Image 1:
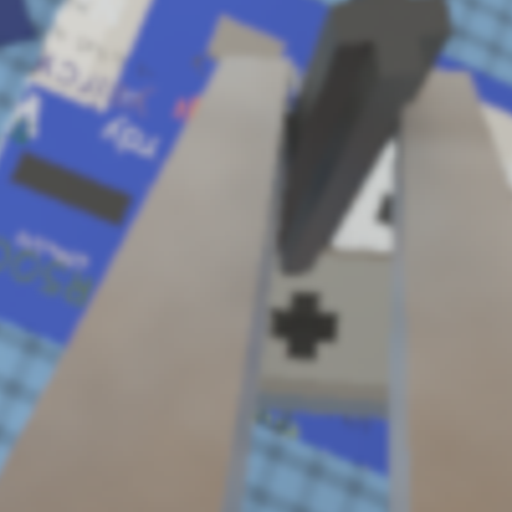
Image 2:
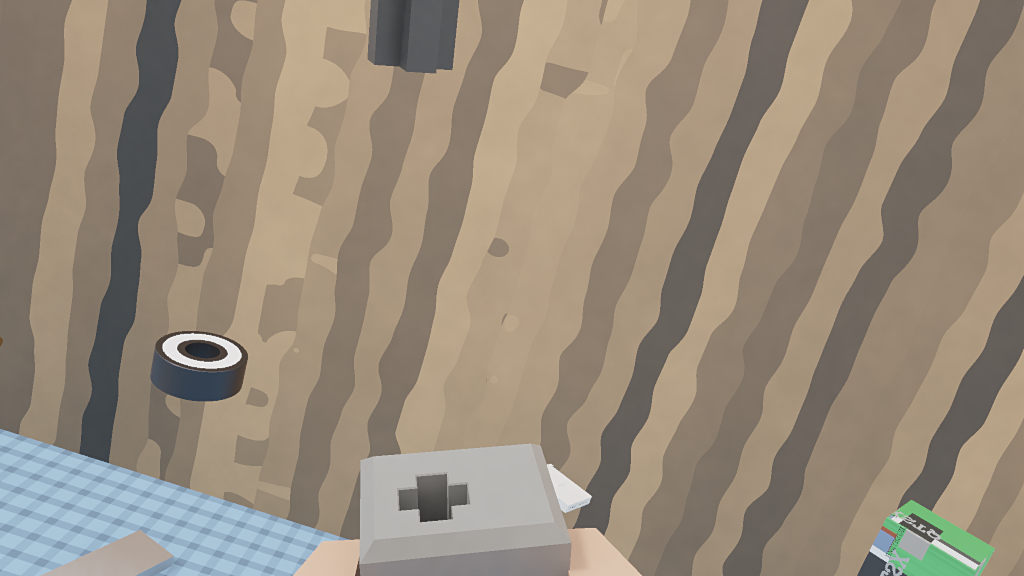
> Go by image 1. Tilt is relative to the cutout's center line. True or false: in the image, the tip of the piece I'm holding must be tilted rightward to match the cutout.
True
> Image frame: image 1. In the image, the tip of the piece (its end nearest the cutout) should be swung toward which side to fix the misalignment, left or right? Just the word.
right
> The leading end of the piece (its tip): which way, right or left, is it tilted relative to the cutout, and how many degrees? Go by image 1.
Left, 7°
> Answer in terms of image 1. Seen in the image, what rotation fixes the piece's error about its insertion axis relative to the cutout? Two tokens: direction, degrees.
clockwise 13
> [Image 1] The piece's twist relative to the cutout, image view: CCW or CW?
CCW
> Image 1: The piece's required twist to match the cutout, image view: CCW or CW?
CW
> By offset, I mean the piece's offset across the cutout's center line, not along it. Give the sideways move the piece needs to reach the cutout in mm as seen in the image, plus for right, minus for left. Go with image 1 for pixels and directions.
+1.3 mm
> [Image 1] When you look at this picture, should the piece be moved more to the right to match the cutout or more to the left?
right
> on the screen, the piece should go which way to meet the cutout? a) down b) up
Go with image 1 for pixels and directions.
b
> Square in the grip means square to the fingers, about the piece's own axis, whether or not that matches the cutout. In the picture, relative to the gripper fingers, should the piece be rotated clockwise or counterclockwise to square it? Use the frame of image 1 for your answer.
It should be rotated clockwise.
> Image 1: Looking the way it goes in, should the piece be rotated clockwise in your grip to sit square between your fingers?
Yes
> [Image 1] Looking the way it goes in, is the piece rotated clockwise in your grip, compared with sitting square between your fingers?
No
